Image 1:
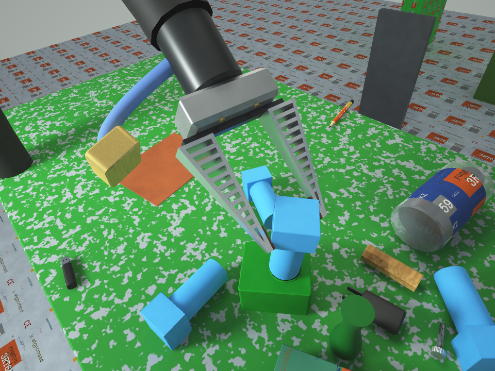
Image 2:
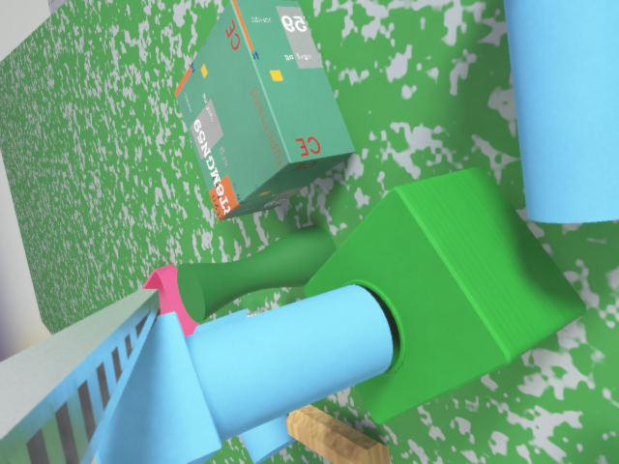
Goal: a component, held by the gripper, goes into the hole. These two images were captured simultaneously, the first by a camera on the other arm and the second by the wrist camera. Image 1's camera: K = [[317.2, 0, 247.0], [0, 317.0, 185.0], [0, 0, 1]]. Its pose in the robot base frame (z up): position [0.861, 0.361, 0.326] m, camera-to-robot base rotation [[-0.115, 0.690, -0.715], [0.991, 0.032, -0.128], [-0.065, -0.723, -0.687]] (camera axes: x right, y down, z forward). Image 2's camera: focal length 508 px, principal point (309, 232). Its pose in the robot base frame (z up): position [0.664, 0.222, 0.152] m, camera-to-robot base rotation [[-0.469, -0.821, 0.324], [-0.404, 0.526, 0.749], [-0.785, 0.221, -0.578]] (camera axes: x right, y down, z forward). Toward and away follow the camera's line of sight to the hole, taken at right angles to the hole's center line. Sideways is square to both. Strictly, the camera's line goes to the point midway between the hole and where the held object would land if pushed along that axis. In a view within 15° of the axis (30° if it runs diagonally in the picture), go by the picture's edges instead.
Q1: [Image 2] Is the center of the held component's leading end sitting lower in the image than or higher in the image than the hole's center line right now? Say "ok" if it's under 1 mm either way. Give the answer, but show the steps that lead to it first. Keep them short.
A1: Tip at (363, 329), hole at (366, 328)
Gap along the axis ≈ 2.2 mm
Pushed straight in, it lands at (367, 327)
Its miss has a component of 0.5 px up in the image
Scale that way ≈ 3.01 px/mm
Offset = 0.5 / 3.01 = 0.2 mm
Answer: ok
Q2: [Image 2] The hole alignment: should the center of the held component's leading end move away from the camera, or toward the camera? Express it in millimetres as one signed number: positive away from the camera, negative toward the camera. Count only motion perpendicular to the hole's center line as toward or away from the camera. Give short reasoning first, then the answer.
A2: Image 2: tip at (363, 329), hole at (366, 328)
Image 1: tip at (284, 265), hole at (285, 266)
Let g be the gap along the axis, d the offset away from image 2's camera, and s the offset downward in image 2
s ≈ -0.2 mm
In image 2 it looks 1.1 mm out along the axis: 0.79 g + 0.61 d = 1.1
In image 1 it looks -1.0 mm across the axis (right is positive): 0.99 d + 0.14 s = -1.0
Solving: g = 2.2 mm, d = -1.0 mm
Answer: 1.0
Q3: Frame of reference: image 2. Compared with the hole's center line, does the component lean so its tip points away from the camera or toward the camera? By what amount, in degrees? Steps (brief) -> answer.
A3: Tip at (363, 329)
50 mm back along its center line: (224, 380)
If it were straight, that would be at (233, 388)
The difference has a component of 7.6 px away from the camera
At about 1.33 px/mm, that's 7.6 / 1.33 = 5.7 mm
Its rear end leans asin(5.7 / 50) = 7° that way, so its tip points toward the camera
Answer: 7° toward
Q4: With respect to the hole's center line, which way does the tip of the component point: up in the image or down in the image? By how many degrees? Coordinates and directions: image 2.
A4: 4° down
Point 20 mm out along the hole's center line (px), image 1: (285, 255)
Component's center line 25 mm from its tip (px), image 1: (287, 253)
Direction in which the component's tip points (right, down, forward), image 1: [-0.03, 0.66, 0.75]
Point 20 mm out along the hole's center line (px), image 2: (320, 349)
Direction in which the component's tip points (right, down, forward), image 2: [0.86, -0.21, 0.47]
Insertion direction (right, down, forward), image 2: [0.79, -0.22, 0.58]
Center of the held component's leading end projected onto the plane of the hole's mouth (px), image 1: (284, 266)
